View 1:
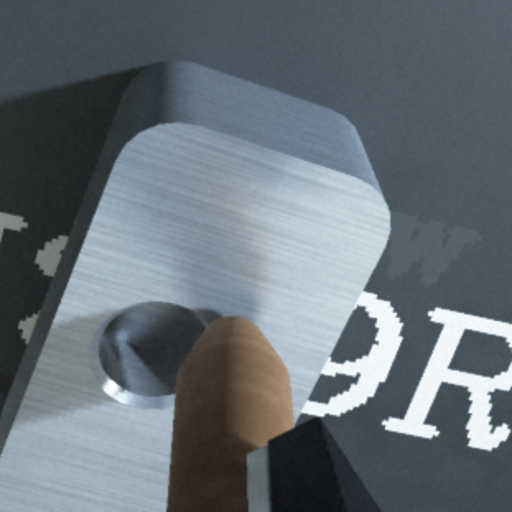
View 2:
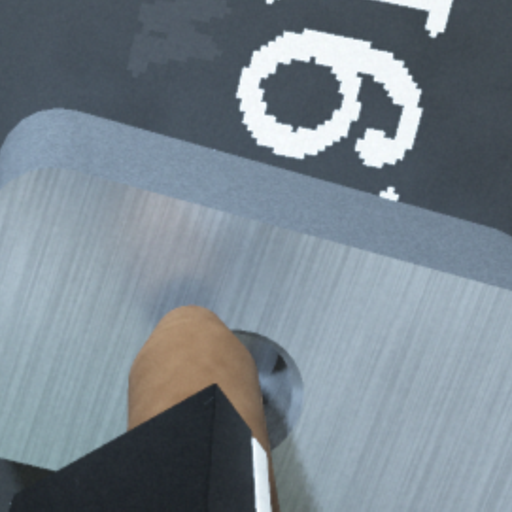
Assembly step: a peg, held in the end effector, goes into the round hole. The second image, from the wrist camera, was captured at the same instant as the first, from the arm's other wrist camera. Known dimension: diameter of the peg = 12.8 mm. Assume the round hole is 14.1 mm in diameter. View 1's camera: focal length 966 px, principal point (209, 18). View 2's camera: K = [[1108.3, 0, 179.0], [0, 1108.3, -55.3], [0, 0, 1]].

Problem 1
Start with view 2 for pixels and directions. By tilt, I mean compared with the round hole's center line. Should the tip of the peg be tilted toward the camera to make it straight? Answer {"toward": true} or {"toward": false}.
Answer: {"toward": false}
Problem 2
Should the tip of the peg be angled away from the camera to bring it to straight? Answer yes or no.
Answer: yes
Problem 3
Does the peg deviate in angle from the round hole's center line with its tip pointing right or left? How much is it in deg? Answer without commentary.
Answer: Right, 3 deg
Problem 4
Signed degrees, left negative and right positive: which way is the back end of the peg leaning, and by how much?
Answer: -3°
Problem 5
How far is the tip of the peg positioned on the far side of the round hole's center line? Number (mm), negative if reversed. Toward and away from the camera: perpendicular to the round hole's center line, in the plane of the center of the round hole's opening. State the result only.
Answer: -10
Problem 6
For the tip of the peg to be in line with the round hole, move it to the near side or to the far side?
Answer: Far side
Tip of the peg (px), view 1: (232, 343)
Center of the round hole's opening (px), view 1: (155, 356)
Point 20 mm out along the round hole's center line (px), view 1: (151, 486)
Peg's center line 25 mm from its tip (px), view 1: (234, 508)
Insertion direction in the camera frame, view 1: [-0.04, -0.34, 0.94]
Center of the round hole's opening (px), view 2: (230, 398)
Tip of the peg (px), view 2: (190, 337)
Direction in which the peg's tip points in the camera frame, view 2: [-0.03, -0.24, 0.97]
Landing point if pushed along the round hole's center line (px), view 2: (188, 322)
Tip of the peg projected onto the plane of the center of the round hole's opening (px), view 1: (231, 327)
